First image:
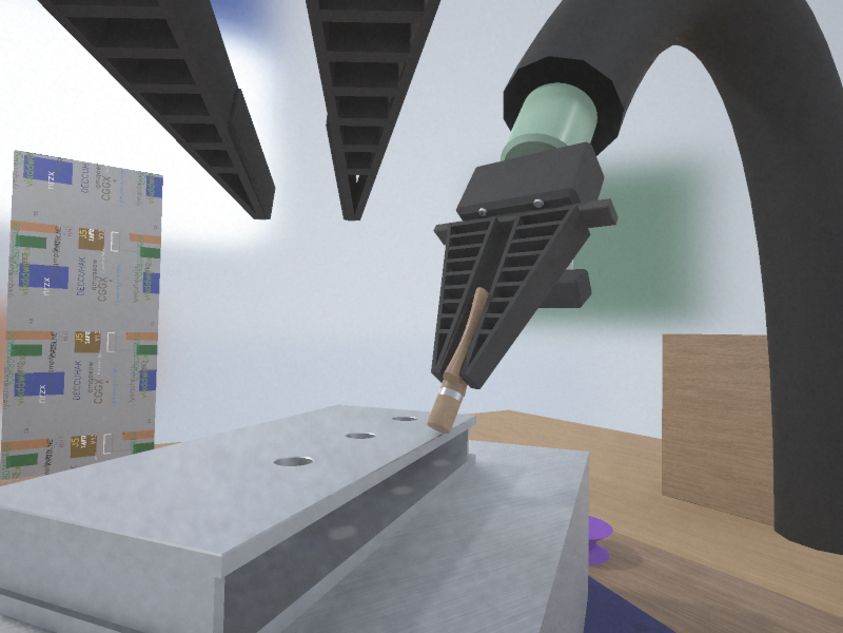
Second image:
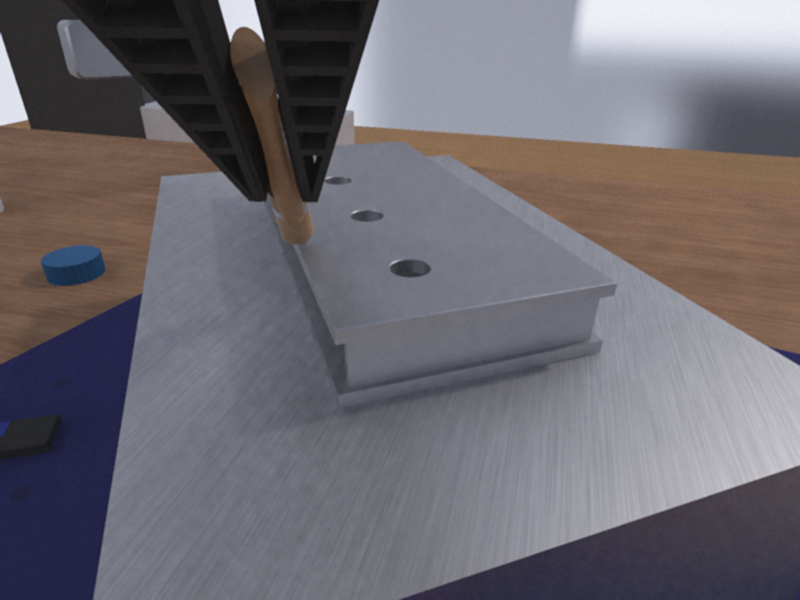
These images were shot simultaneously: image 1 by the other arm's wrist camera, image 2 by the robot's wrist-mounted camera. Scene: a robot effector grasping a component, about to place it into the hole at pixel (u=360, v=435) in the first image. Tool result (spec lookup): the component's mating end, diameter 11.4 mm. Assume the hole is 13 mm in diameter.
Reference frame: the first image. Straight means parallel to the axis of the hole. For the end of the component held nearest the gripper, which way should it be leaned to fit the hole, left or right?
left
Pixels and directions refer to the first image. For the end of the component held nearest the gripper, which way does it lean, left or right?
right
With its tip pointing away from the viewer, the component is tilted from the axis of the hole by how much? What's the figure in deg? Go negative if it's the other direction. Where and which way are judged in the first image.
-25
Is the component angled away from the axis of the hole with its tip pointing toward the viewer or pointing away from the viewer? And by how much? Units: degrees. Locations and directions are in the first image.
toward, 25°
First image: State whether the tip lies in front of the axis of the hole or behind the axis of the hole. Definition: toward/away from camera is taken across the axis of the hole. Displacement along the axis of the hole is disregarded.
behind
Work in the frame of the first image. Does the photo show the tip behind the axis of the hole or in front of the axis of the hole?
behind
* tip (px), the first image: [438, 428]
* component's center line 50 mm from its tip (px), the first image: [473, 333]
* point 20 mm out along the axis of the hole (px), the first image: [361, 389]
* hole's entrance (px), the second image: [367, 215]
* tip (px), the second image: [297, 231]
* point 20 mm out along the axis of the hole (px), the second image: [366, 165]
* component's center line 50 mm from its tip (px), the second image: [268, 121]
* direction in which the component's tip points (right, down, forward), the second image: [-0.02, 0.47, 0.88]
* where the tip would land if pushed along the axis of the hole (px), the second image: [298, 239]
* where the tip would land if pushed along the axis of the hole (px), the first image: [438, 434]
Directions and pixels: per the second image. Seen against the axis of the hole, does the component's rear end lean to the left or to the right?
left
